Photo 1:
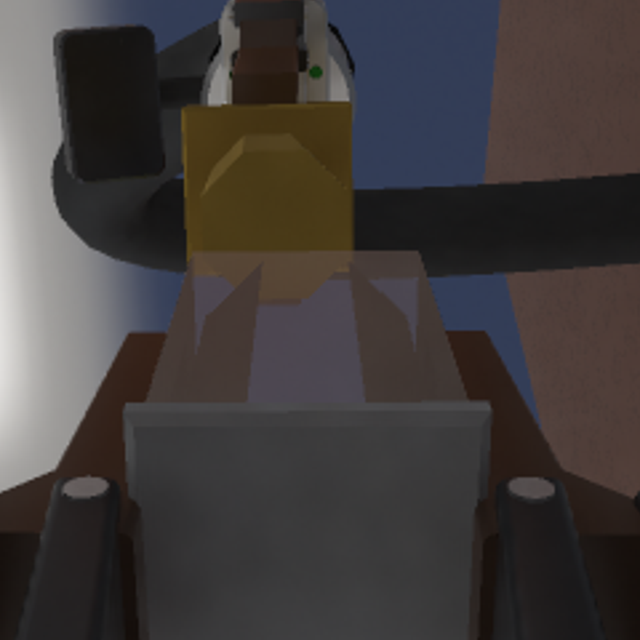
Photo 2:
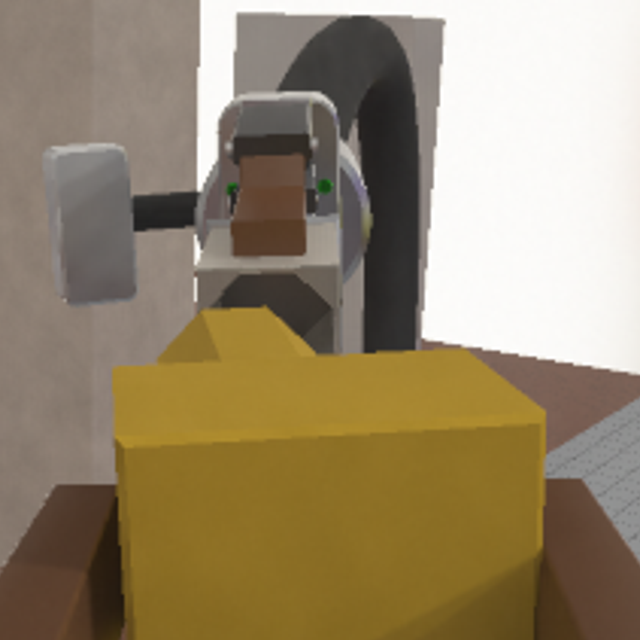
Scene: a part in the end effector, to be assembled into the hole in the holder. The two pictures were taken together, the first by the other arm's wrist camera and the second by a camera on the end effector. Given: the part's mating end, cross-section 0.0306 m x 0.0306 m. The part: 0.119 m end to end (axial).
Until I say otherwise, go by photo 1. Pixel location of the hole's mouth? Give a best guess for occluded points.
(305, 355)
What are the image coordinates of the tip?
(276, 225)
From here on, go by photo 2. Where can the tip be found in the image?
(236, 386)
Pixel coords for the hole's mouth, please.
(269, 337)
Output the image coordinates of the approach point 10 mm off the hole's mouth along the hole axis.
(268, 348)
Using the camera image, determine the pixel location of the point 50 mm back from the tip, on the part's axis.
(265, 456)
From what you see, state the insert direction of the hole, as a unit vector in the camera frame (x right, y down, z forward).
[0.05, -0.33, 0.94]
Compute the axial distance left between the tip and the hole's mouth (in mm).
61.5 mm
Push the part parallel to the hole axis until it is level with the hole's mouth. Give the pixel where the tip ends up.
(249, 314)
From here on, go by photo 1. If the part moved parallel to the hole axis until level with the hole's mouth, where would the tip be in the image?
(267, 328)
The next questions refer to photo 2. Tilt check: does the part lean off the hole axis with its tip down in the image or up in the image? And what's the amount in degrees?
down, 3 deg
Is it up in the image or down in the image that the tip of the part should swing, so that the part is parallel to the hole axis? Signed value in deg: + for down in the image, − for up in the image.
-3
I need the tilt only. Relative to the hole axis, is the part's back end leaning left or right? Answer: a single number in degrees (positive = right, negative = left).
8
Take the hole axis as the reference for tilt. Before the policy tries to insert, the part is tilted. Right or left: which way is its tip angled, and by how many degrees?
Left, 8 degrees
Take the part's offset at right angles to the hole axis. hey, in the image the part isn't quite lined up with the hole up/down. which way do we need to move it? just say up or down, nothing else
down
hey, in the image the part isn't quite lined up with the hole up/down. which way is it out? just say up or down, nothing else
up
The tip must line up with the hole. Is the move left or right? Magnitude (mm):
right, 4.8 mm
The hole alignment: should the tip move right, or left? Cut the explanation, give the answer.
right
